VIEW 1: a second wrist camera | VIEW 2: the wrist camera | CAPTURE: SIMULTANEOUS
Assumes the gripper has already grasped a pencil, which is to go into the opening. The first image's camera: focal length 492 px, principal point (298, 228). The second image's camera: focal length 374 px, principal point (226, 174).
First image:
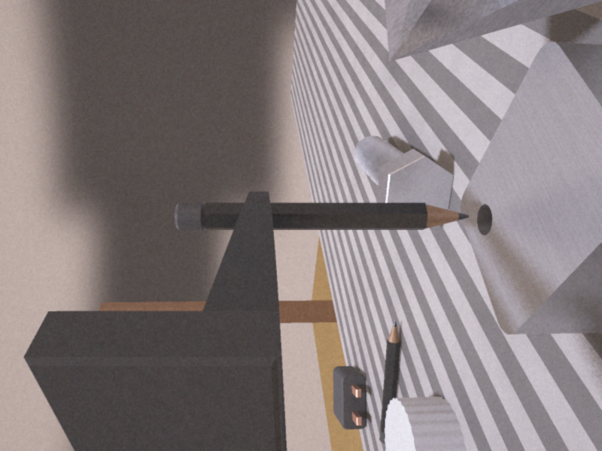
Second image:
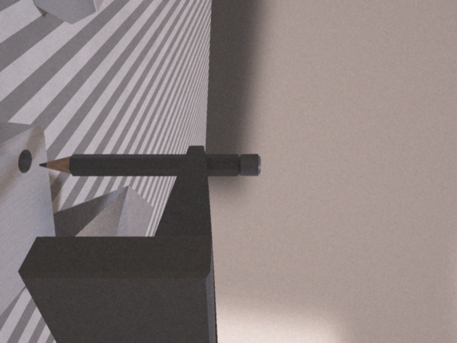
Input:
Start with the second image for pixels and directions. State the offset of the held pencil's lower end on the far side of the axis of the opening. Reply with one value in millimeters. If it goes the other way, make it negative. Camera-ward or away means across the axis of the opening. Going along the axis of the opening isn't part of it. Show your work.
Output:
The second image: leading end at (39, 165), opening at (25, 161)
The first image: leading end at (468, 216), opening at (484, 219)
Let g be the gap along the axis, d the offset away from the second image's camera, and s the offset downward in the second image
s ≈ 0.9 mm
In the second image it looks 5.3 mm out along the axis: 0.87 g + 0.49 d = 5.3
In the first image it looks -1.0 mm across the axis (down is positive): -0.97 d - 0.24 s = -1.0
Solving: g = 5.6 mm, d = 0.8 mm
So: 0.8
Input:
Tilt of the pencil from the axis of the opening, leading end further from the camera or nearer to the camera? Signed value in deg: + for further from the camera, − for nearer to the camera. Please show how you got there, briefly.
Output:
Leading end at (39, 165)
50 mm back along its center line: (161, 165)
If it were straight, that would be at (160, 178)
The difference has a component of 0.4 px further from the camera
At about 0.49 px/mm, that's 0.4 / 0.49 = 0.8 mm
Its rear end leans asin(0.8 / 50) = 1° that way, so its leading end points nearer to the camera
So: -1
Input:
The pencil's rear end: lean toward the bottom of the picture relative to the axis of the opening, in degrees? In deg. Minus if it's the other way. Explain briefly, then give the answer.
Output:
Leading end at (39, 165)
50 mm back along its center line: (161, 165)
If it were straight, that would be at (160, 178)
The difference has a component of 13.7 px toward the top of the picture
At about 2.45 px/mm, that's 13.7 / 2.45 = 5.6 mm
Its rear end leans asin(5.6 / 50) = 6° that way, so its leading end points toward the bottom of the picture
So: -6
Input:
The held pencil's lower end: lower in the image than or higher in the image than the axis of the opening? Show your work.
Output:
Leading end at (39, 165), opening at (25, 161)
Gap along the axis ≈ 5.6 mm
Pushed straight in, it lands at (26, 163)
Its miss has a component of 2.1 px toward the bottom of the picture
Scale that way ≈ 2.45 px/mm
Offset = 2.1 / 2.45 = 0.9 mm
So: Lower
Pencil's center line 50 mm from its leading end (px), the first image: (307, 216)
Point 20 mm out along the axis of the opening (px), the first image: (422, 219)
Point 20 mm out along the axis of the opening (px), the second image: (73, 166)
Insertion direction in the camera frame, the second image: [-0.99, -0.11, 0.02]
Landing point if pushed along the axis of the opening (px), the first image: (485, 216)
